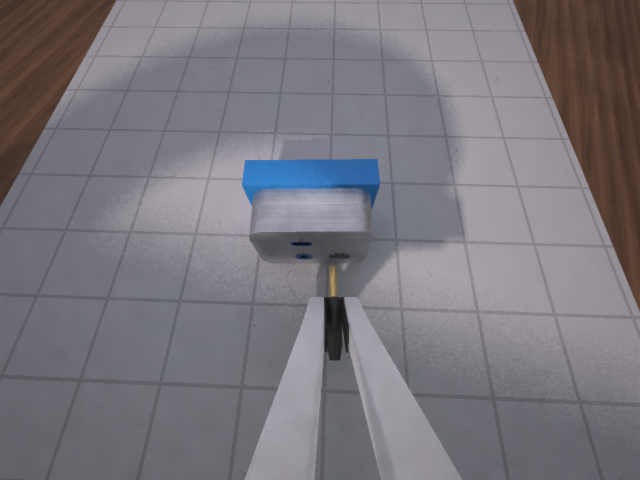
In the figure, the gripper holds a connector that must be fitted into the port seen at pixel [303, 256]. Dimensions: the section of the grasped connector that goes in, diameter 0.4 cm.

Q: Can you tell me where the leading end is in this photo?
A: (332, 265)

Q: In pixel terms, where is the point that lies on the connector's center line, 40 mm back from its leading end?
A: (334, 342)

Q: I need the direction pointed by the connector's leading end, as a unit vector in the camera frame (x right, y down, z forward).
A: [0.00, -0.92, 0.39]

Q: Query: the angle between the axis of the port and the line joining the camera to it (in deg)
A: 71°

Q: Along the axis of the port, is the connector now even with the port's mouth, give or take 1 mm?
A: No

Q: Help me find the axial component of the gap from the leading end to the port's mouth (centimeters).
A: 0.6 cm

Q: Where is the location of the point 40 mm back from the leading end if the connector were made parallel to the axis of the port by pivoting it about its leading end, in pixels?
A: (334, 342)

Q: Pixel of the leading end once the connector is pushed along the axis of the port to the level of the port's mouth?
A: (332, 255)

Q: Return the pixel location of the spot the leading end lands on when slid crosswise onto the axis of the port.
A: (303, 266)

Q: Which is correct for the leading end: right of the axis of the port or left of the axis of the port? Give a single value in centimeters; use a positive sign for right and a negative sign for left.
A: 1.6

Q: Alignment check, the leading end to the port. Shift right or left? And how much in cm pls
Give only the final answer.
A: Left, 1.6 cm
